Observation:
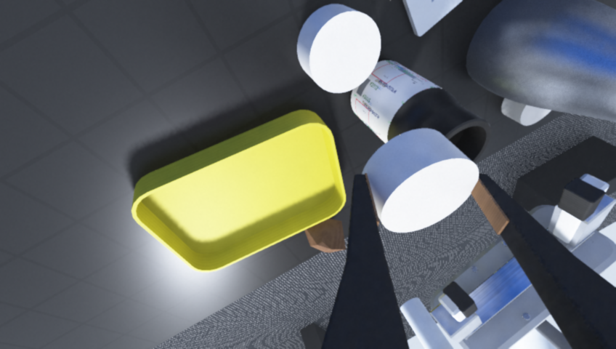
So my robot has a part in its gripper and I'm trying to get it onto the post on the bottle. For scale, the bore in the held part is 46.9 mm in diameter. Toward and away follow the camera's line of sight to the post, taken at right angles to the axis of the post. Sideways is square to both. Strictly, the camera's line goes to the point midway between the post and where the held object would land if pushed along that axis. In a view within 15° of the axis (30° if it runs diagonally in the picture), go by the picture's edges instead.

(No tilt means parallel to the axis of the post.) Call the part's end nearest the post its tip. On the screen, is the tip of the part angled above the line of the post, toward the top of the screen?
Yes

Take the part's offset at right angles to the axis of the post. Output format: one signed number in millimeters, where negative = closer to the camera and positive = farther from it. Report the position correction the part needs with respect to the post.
34.6

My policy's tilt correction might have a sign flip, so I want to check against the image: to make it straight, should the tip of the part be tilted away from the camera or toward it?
The tip should be tilted toward the camera.

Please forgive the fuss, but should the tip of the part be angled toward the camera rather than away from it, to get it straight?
Yes
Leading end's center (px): (403, 167)
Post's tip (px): (459, 153)
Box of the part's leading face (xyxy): [360, 128, 446, 199]
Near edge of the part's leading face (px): (378, 148)
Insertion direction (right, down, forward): [-0.35, -0.61, 0.71]
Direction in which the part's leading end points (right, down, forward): [-0.27, -0.65, 0.71]
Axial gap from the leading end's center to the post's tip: 3.4 mm
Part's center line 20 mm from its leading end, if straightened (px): (428, 192)
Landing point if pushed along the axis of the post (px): (400, 163)
